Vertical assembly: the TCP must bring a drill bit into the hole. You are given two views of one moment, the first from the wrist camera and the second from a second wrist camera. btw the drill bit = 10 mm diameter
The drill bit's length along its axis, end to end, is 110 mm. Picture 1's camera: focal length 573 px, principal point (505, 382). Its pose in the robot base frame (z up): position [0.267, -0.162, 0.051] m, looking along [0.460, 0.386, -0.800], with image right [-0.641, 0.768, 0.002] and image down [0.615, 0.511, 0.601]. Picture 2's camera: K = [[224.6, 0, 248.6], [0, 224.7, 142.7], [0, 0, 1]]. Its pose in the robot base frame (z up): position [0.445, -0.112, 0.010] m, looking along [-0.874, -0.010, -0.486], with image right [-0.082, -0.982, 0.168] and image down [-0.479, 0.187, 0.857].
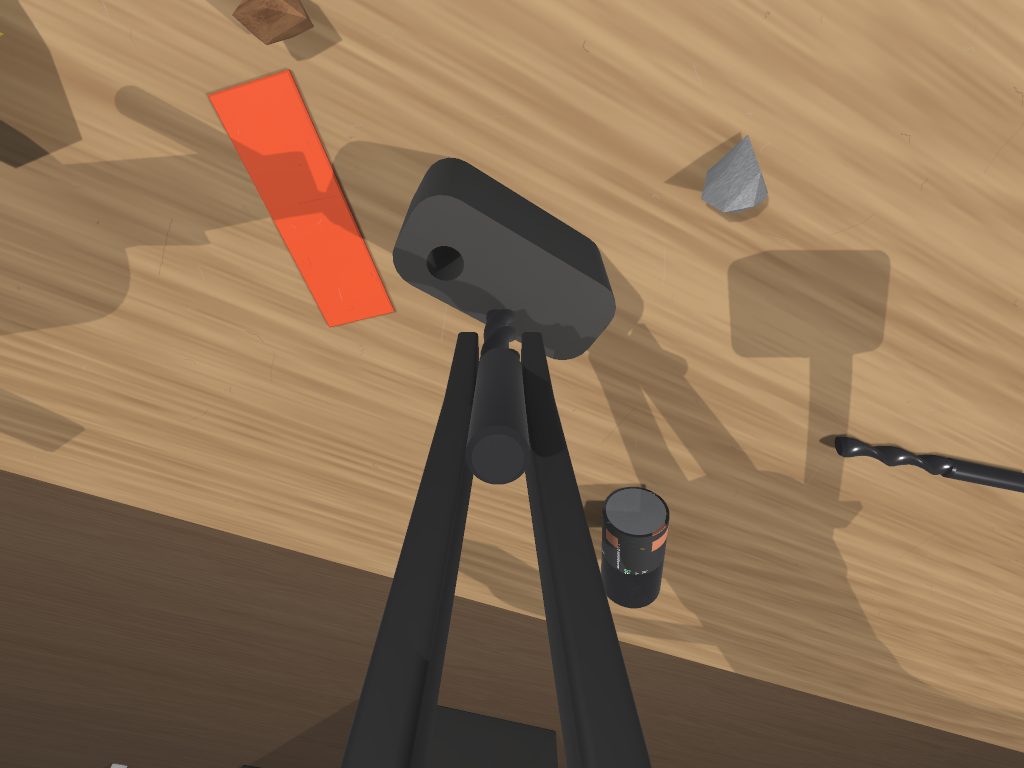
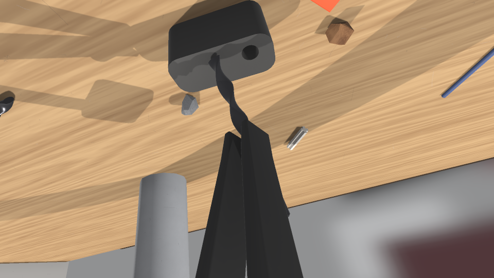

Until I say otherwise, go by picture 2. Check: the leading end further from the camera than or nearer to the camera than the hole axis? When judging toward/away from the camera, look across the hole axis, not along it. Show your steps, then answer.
Picture 2: leading end at (213, 59), hole at (250, 52)
Picture 1: leading end at (501, 316), hole at (445, 263)
Let g be the gap along the axis, d the offset away from picture 2's camera, and s the offset to the right in picture 2
s ≈ -25.0 mm
In picture 2 it looks -2.5 mm out along the axis: 0.64 g + 0.76 d + 0.09 s = -2.5
In picture 1 it looks 13.1 mm out along the axis: 0.44 g - 0.81 d - 0.39 s = 13.1
Solving: g = 2.7 mm, d = -2.6 mm
So: Nearer
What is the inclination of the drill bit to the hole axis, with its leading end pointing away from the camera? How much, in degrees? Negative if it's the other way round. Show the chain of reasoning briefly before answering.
If it were straight, the drill bit would be seen about 40° from end-on
It's seen about 54° from end-on
Its tail end leans 54 - 40 = 14° further from the camera, so its leading end points nearer to the camera
So: -14
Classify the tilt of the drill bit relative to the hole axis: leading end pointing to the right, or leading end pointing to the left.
Left
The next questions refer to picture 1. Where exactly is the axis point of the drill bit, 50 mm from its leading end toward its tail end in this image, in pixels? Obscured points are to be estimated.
(500, 355)
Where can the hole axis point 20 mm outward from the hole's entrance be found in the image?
(439, 293)
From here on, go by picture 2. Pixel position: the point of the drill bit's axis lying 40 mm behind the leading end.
(236, 110)
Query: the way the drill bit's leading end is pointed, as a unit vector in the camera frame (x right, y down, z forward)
[-0.38, -0.89, 0.24]
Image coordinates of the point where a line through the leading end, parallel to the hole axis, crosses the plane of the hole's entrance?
(213, 56)
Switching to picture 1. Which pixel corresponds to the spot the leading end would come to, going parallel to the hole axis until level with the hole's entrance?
(501, 312)
